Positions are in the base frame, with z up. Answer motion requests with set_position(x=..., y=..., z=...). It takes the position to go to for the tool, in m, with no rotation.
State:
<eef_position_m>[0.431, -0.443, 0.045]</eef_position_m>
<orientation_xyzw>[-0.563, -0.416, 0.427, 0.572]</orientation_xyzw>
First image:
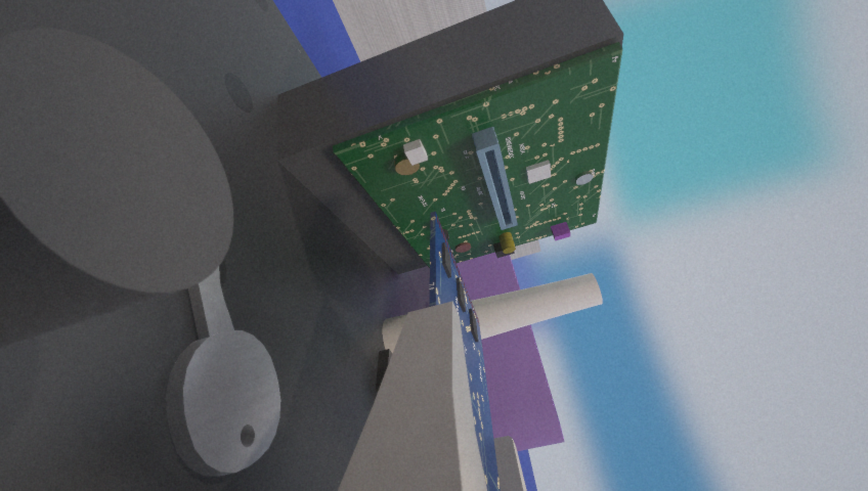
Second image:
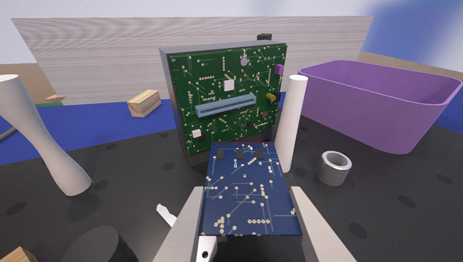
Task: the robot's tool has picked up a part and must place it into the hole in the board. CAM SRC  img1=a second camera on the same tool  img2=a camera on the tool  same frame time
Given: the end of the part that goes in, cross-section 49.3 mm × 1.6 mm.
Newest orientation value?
[-0.563, -0.416, 0.427, 0.572]

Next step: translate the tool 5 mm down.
set_position(x=0.431, y=-0.443, z=0.040)
